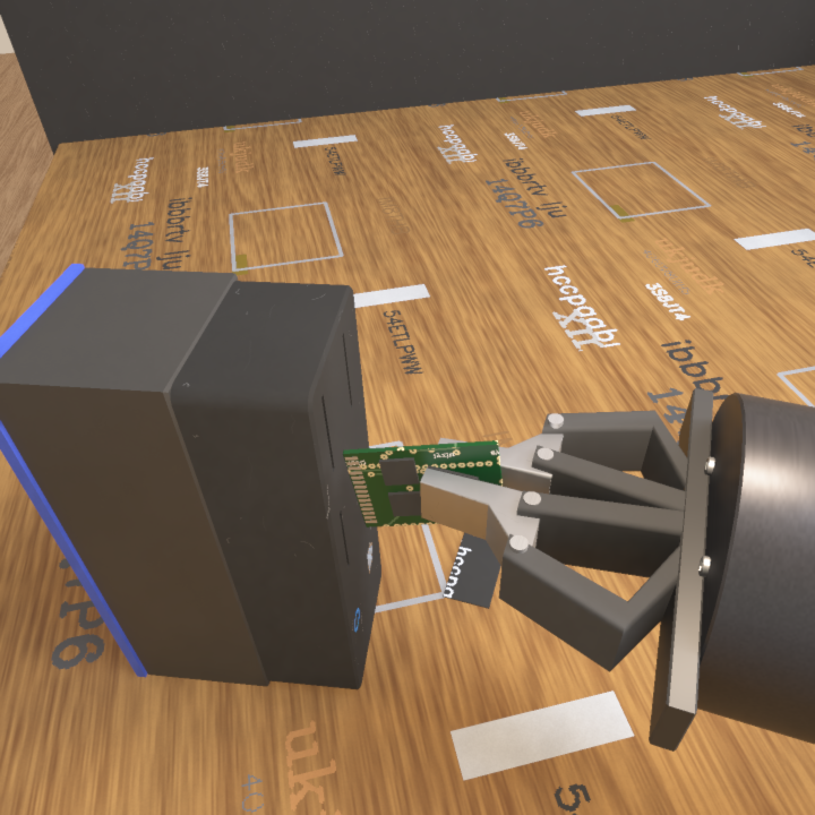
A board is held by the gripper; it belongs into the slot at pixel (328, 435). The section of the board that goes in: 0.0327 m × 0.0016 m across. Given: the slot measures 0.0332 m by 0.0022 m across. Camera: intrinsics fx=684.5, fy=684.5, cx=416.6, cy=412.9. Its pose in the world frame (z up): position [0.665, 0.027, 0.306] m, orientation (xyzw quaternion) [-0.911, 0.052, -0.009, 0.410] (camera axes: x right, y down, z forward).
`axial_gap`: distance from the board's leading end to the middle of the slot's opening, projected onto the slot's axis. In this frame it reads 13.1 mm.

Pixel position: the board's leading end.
(355, 490)
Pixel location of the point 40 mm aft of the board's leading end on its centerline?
(490, 483)
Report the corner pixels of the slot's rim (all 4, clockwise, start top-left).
(323, 393), (334, 468), (333, 472), (321, 398)
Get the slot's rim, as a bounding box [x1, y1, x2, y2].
[321, 393, 334, 472]
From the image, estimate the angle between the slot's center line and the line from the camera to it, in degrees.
77 deg
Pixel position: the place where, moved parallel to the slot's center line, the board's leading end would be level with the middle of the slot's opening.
(312, 487)
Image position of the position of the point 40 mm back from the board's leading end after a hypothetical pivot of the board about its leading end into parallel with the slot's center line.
(490, 499)
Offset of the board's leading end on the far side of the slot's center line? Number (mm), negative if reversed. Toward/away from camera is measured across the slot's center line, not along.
-16
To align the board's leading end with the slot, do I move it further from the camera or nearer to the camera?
Further
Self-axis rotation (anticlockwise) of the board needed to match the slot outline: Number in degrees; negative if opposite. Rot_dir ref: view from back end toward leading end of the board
-1
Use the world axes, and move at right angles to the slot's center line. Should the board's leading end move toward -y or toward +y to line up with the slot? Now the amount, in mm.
+y, 22 mm
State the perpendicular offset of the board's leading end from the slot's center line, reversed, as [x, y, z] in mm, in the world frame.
[4.9, 22.4, 0.0]
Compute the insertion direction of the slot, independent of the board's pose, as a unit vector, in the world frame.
[-0.98, 0.22, 0.00]
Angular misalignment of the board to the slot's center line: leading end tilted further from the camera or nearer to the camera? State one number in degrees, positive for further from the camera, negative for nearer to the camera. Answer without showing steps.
4
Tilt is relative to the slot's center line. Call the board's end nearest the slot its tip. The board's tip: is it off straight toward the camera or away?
Away, by 4°.
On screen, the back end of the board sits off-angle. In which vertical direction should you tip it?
Down
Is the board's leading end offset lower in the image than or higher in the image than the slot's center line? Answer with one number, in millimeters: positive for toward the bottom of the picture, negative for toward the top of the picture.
17
